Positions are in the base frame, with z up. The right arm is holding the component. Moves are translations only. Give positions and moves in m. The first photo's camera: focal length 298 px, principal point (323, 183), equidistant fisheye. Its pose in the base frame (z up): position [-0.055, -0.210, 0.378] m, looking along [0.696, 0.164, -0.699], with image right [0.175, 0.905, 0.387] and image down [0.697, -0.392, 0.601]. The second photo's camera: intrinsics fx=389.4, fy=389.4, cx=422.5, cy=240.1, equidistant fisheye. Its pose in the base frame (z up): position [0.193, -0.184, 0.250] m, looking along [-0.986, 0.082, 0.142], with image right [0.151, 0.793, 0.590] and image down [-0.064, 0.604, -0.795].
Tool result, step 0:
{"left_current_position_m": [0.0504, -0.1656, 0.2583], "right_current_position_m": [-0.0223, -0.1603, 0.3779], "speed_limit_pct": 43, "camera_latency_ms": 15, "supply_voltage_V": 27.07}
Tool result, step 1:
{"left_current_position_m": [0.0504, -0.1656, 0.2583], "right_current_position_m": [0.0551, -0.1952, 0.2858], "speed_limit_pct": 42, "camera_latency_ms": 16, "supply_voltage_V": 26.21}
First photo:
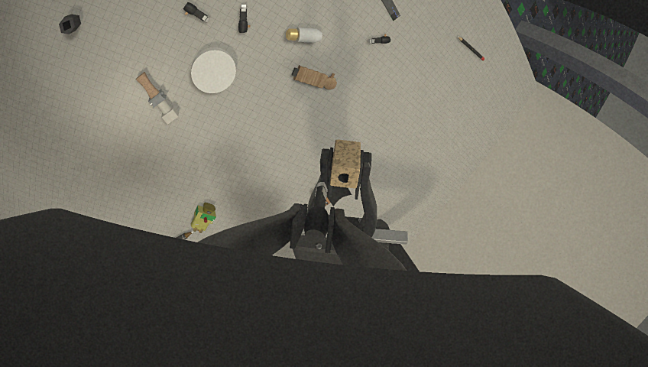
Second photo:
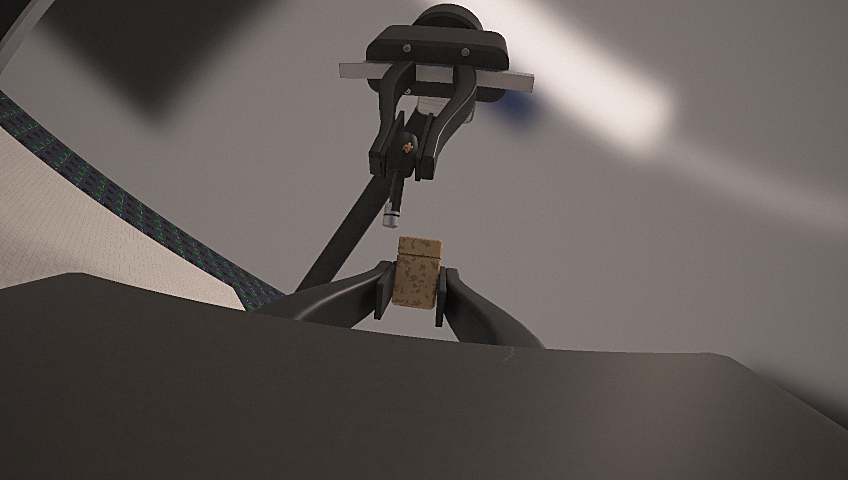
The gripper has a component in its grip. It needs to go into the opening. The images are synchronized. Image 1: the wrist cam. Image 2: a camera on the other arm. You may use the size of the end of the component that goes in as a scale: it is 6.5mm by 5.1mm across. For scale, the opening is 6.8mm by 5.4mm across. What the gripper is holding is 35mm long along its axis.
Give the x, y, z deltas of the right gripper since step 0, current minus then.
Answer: [0.0774, -0.0349, -0.0921]

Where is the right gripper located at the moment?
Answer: [0.0551, -0.1952, 0.2858]
